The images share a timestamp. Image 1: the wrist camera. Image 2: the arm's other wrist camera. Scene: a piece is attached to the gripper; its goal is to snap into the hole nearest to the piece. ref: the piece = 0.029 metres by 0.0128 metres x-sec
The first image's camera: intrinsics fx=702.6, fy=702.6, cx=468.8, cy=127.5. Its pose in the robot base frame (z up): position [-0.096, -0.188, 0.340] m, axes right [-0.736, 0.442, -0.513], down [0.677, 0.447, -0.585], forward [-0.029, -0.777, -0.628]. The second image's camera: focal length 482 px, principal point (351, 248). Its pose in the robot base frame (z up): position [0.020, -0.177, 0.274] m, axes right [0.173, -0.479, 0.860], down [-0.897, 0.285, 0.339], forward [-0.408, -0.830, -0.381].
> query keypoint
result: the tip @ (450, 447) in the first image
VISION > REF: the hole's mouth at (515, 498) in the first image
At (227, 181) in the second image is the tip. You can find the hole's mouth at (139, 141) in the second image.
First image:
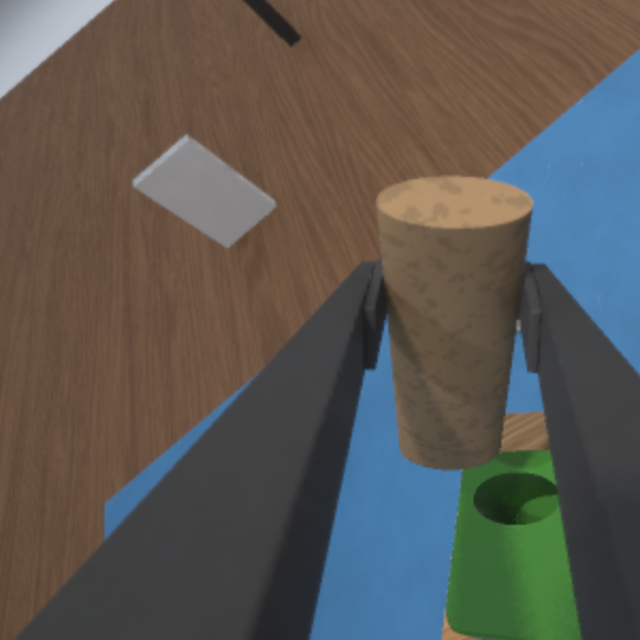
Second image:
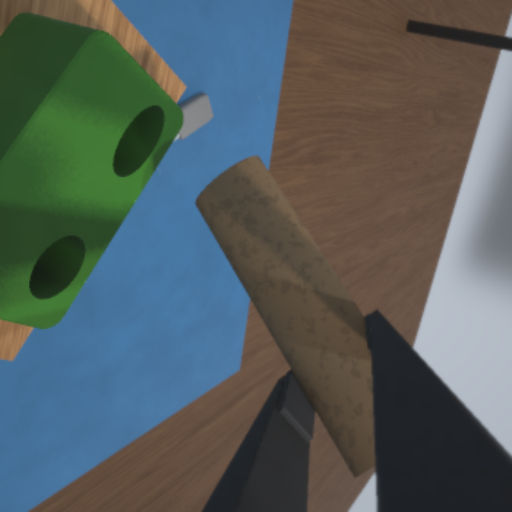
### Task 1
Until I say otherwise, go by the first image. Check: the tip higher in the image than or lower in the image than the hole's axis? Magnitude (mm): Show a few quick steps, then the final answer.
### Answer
Tip at (450, 447), hole at (515, 498)
Gap along the axis ≈ 43.6 mm
Pushed straight in, it lands at (521, 487)
Its miss has a component of 12.4 px up in the image
Scale that way ≈ 3.37 px/mm
Offset = 12.4 / 3.37 = 3.7 mm
Final answer: higher, 3.7 mm
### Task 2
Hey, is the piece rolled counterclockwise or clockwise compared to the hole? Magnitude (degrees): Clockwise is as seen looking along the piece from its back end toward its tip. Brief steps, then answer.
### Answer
Across its tip, its midline runs from (400, 446) to (499, 447)
Matched to the hole, that would run from (401, 438) to (499, 456)
So it's rolled about 10° counterclockwise
Final answer: counterclockwise, 10 deg
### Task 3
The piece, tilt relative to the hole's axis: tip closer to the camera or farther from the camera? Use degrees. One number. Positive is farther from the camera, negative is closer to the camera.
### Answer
26
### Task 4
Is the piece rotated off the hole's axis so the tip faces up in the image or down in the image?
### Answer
down
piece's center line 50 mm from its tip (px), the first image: (451, 356)
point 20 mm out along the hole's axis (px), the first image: (484, 481)
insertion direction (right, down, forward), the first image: [0.51, 0.58, 0.63]
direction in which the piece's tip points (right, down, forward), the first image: [-0.03, 0.74, 0.67]
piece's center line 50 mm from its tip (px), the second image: (298, 296)
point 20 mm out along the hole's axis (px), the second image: (177, 154)
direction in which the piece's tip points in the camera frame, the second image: [-0.54, -0.79, 0.29]
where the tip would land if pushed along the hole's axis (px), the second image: (142, 149)
